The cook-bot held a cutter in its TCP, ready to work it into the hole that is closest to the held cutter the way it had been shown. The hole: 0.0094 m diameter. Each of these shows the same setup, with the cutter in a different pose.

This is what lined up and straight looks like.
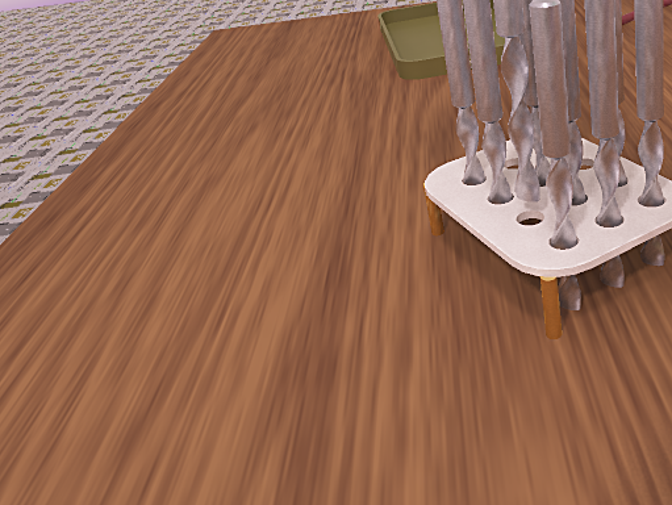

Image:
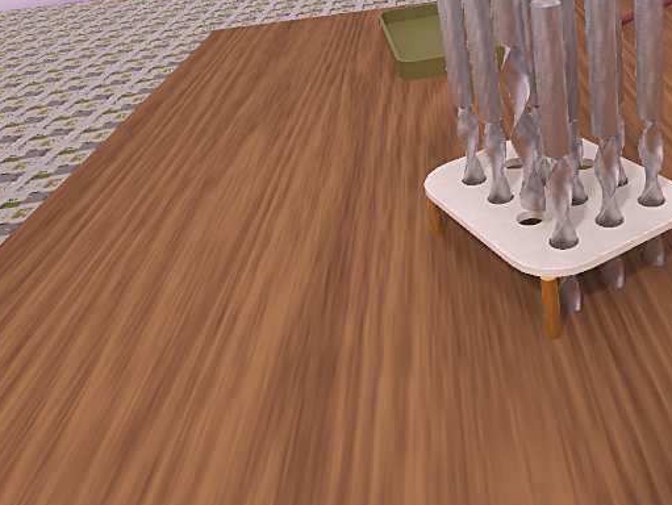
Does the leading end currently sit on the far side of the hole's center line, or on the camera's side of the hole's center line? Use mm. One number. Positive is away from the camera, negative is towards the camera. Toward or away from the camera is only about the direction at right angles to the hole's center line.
-8.8
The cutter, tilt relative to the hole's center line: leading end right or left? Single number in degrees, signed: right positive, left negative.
2
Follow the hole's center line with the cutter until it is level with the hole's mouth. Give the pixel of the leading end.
(536, 231)
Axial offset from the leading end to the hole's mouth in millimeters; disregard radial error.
8.7 mm

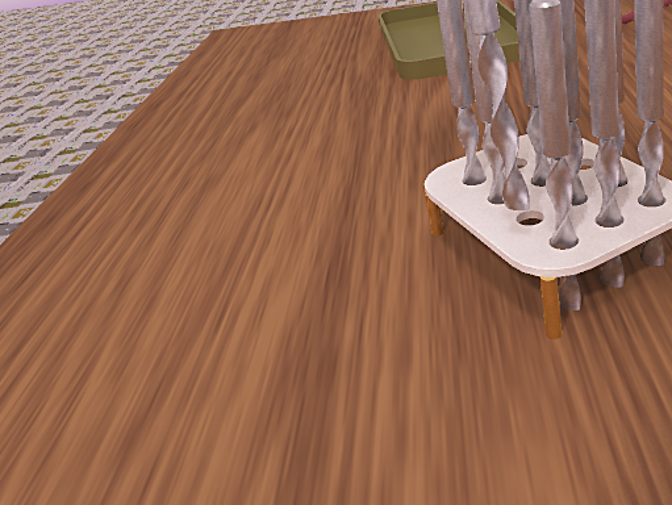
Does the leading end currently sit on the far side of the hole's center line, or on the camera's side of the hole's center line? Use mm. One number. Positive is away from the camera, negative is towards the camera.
-11.3
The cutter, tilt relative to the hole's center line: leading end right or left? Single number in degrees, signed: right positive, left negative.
3
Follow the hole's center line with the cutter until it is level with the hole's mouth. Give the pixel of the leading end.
(521, 237)
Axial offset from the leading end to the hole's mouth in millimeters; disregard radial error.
11.1 mm

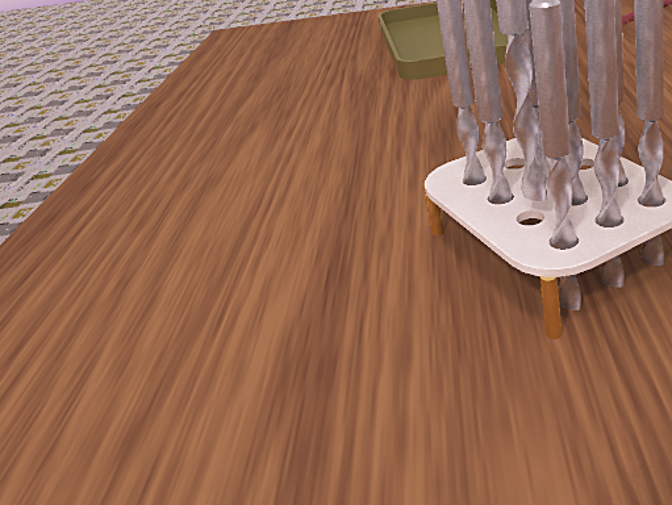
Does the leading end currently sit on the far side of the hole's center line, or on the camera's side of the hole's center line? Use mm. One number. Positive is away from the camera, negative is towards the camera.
-1.5
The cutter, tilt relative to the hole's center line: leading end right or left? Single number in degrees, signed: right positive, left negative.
1
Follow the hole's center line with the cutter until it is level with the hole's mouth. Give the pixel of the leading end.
(537, 219)
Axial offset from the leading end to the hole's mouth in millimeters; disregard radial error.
8.3 mm

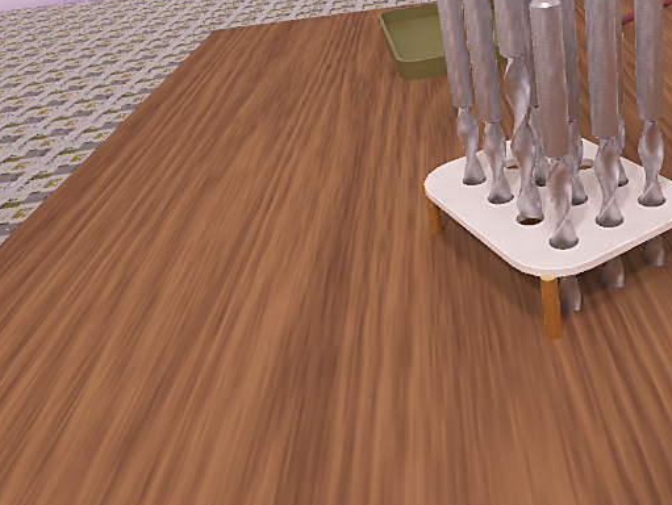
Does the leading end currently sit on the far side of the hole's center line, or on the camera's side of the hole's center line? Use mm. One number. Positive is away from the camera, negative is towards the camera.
0.3
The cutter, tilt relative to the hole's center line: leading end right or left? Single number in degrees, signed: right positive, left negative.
0
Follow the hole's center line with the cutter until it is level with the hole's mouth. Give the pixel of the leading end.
(530, 217)
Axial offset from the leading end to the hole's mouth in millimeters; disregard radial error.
1.2 mm

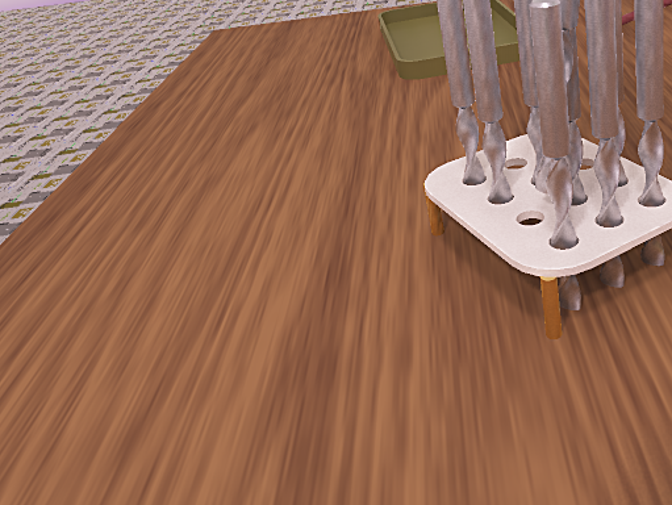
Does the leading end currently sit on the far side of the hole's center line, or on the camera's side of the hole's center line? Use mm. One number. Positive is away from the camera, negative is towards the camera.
1.9
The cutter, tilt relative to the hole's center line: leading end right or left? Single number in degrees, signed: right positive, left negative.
-9
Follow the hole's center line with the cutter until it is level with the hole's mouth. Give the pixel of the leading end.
(548, 213)
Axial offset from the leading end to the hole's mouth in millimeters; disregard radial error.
8.5 mm
